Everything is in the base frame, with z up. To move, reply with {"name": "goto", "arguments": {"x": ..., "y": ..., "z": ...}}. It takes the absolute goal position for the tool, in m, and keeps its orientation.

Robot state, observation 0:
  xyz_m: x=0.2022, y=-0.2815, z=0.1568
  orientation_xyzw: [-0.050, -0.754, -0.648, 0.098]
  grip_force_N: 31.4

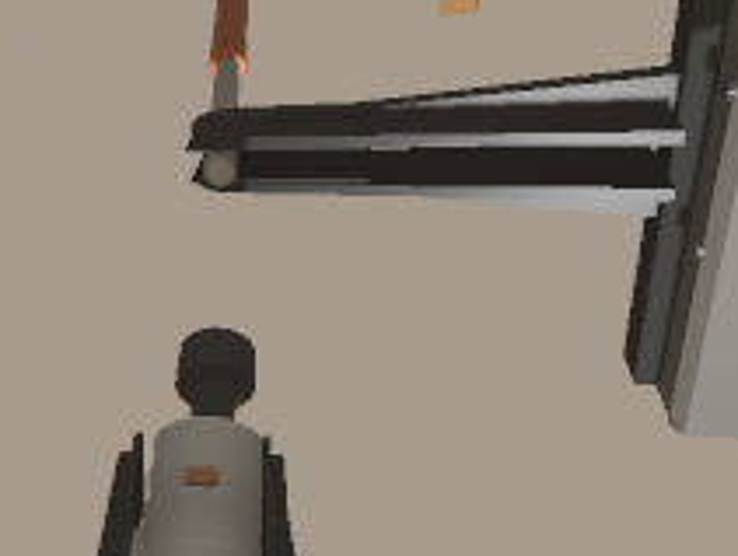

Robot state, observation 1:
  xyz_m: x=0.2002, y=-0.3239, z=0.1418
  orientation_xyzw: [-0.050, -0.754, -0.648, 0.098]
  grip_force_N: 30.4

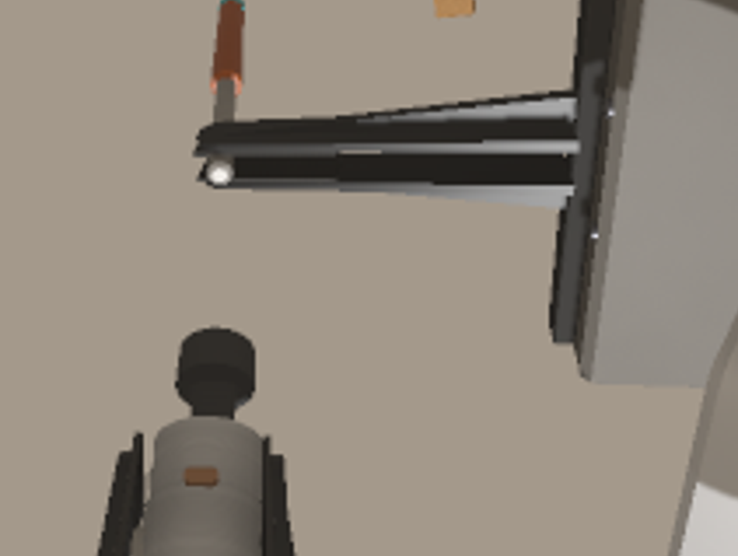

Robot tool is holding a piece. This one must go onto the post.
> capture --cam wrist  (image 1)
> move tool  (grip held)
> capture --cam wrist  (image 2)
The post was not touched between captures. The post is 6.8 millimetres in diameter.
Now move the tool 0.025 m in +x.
{"name": "goto", "arguments": {"x": 0.2252, "y": -0.3239, "z": 0.1418}}
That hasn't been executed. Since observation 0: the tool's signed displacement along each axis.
x=-0.0020, y=-0.0424, z=-0.0150
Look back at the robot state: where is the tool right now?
x=0.2002, y=-0.3239, z=0.1418
